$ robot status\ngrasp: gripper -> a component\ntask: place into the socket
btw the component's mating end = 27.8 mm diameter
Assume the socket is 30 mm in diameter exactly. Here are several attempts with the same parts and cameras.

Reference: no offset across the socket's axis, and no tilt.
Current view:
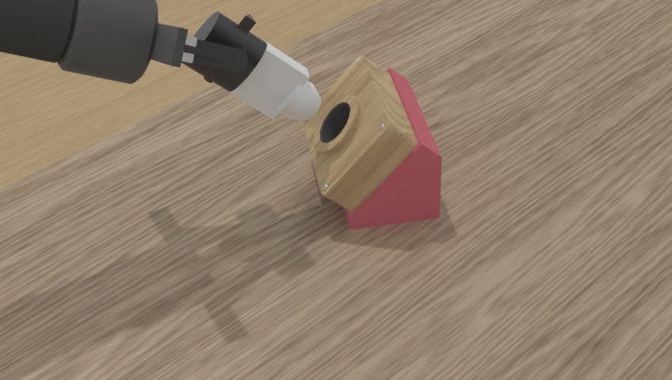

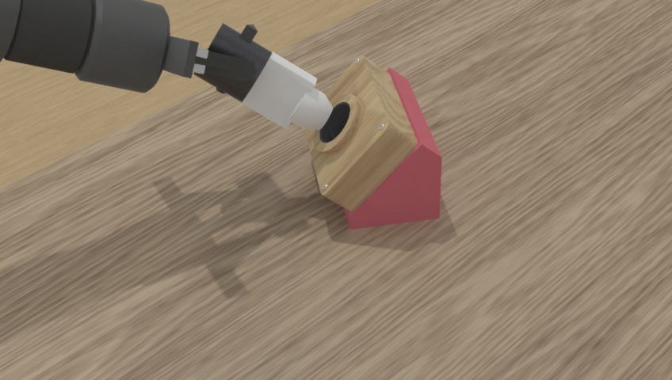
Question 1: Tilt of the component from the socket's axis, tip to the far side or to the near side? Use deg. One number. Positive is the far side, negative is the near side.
-18
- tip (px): (325, 118)
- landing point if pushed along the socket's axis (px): (330, 121)

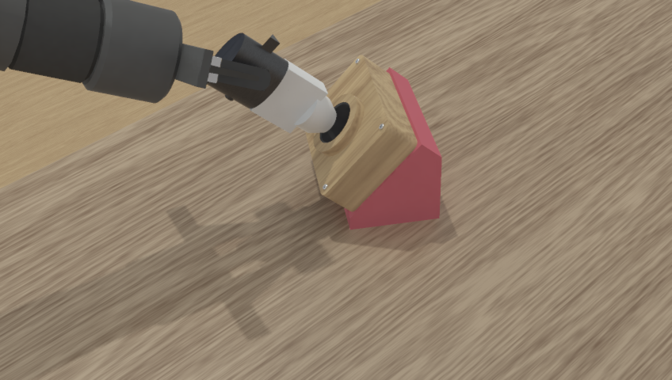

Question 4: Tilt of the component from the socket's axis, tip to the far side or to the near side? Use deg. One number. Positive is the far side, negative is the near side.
8
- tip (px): (326, 120)
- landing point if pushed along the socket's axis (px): (330, 122)

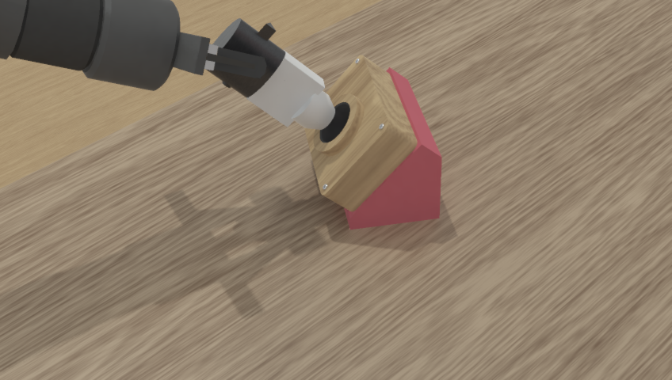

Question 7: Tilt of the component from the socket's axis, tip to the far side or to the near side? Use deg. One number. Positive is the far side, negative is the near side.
-2
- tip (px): (326, 118)
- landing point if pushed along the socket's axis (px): (329, 120)

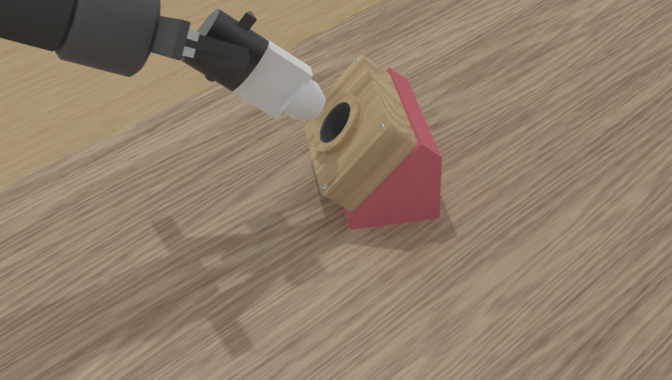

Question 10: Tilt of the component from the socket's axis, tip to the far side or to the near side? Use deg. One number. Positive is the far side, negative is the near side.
-3
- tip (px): (316, 108)
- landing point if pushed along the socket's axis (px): (343, 125)

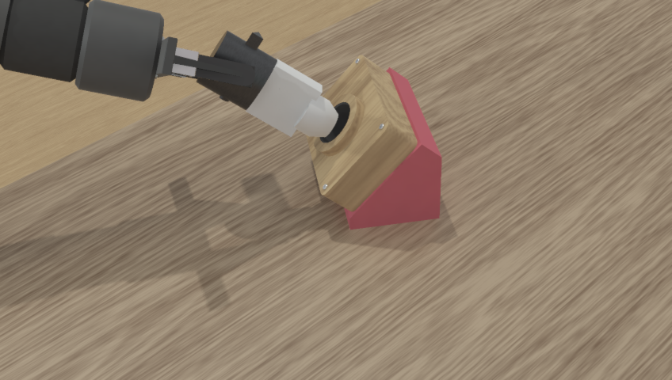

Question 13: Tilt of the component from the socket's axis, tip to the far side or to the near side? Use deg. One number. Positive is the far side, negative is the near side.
-13
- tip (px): (331, 125)
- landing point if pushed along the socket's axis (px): (334, 127)

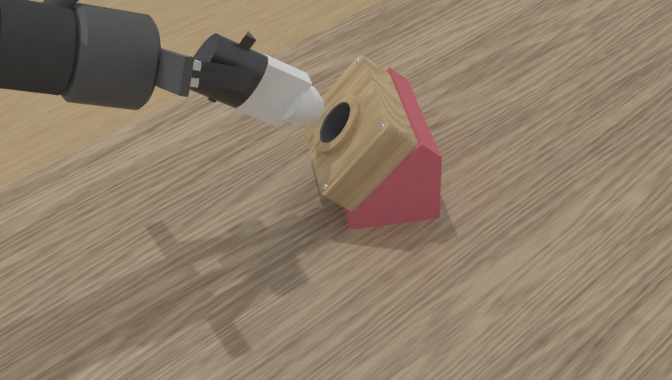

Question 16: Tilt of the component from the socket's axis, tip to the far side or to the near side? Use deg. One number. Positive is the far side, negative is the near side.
8
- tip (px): (315, 110)
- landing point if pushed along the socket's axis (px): (334, 122)

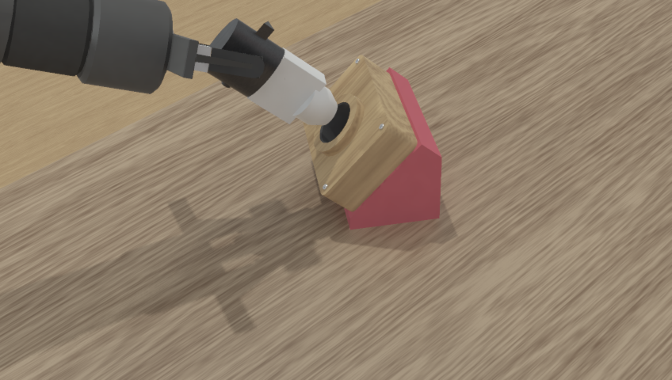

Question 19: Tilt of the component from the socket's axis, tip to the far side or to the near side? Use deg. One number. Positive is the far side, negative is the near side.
0
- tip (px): (328, 113)
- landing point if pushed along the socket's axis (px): (336, 118)
